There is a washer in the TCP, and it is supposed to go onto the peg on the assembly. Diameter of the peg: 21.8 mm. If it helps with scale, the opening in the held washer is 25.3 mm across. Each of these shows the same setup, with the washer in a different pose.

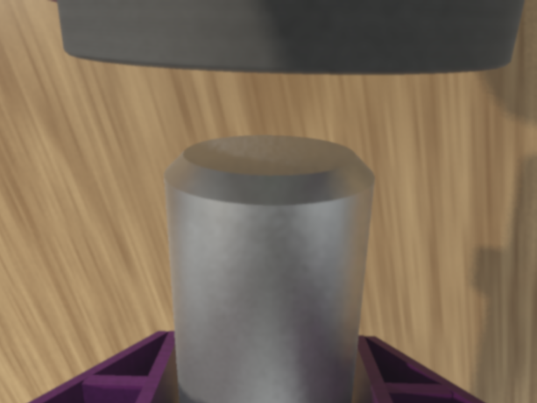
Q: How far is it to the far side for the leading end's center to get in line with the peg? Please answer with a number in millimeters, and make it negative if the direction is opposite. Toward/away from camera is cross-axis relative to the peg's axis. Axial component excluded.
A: +2.2
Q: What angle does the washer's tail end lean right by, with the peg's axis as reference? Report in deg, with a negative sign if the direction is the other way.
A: +1
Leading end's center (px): (282, 53)
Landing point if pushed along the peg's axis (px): (279, 156)

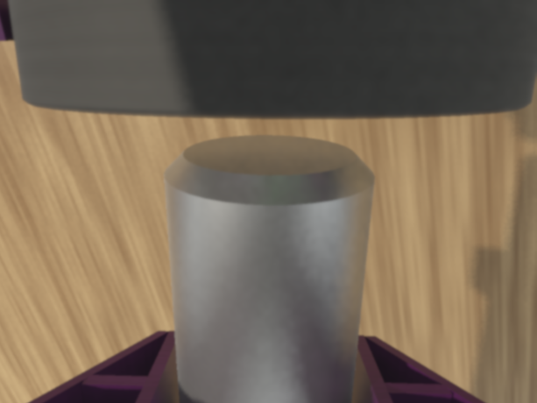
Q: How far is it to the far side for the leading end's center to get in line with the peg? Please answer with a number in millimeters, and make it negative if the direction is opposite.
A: +7.5
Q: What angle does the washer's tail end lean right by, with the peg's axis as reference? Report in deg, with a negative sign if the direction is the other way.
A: 0
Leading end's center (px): (272, 98)
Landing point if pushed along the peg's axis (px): (270, 171)

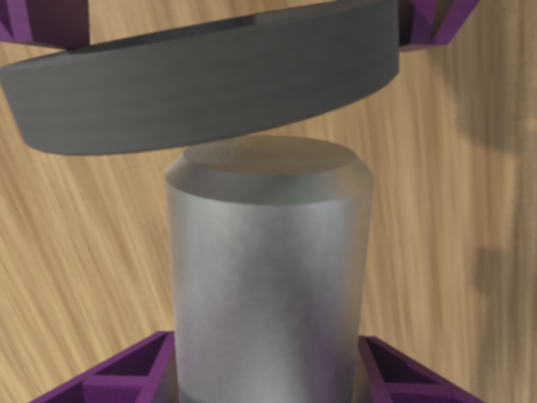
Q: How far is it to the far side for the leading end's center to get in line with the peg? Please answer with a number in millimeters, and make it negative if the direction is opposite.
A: -2.4
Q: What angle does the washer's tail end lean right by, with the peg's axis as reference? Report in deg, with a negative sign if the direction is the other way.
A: -10
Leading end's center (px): (212, 94)
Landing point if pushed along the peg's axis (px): (214, 146)

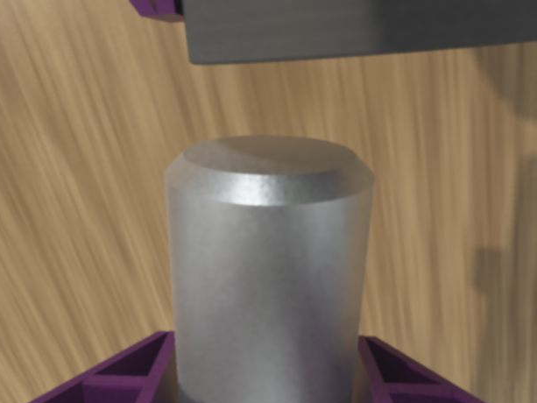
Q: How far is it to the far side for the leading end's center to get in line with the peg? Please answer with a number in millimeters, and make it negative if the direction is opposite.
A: -5.5
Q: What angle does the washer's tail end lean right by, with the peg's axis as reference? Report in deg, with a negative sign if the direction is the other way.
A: -5
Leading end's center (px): (367, 49)
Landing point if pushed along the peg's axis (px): (359, 143)
